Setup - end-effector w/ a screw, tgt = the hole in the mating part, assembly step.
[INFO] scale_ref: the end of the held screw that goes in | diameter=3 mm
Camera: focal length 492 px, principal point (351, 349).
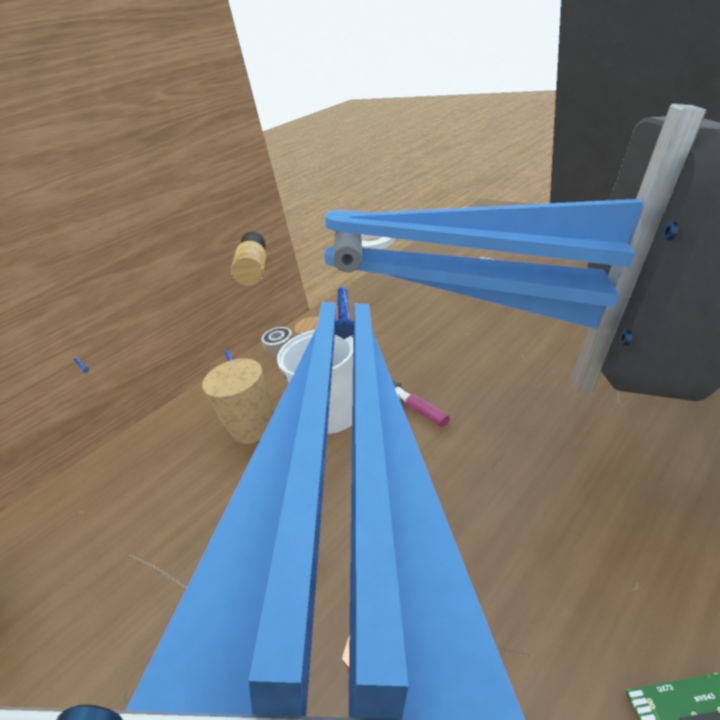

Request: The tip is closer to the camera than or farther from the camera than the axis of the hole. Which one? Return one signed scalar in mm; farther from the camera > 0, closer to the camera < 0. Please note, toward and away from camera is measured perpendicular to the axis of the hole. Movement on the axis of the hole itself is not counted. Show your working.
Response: Tip at (342, 291), hole at (347, 259)
Gap along the axis ≈ 10.8 mm
Pushed straight in, it lands at (343, 275)
Its miss has a component of 16.0 px farther from the camera
Scale that way ≈ 3.02 px/mm
Offset = 16.0 / 3.02 = 5.3 mm
Answer: +5.3
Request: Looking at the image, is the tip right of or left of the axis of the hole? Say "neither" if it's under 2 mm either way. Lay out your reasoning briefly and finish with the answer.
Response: Tip at (342, 291), hole at (347, 259)
Gap along the axis ≈ 10.8 mm
Pushed straight in, it lands at (343, 275)
Its miss has a component of 3.3 px left
Scale that way ≈ 3.27 px/mm
Offset = 3.3 / 3.27 = 1.0 mm
Answer: neither
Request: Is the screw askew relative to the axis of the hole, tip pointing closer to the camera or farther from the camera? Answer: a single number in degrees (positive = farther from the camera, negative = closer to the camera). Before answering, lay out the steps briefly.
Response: If it were straight, the screw would be seen about 27° from end-on
It's seen about 25° from end-on
Its tail end leans 27 - 25 = 2° closer to the camera, so its tip points farther from the camera
Answer: +2
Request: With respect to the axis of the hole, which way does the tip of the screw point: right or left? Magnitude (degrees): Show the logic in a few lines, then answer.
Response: Tip at (342, 291)
20 mm back along its center line: (344, 324)
If it were straight, that would be at (340, 326)
The difference has a component of 3.9 px right
At about 3.9 px/mm, that's 3.9 / 3.9 = 1.0 mm
Its tail end leans asin(1.0 / 20) = 3° that way, so its tip points left
Answer: Left, 3°
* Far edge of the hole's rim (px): (347, 264)
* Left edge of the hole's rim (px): (341, 259)
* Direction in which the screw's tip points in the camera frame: [-0.04, -0.53, 0.85]
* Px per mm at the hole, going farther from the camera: 3.1
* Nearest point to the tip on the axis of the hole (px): (346, 274)
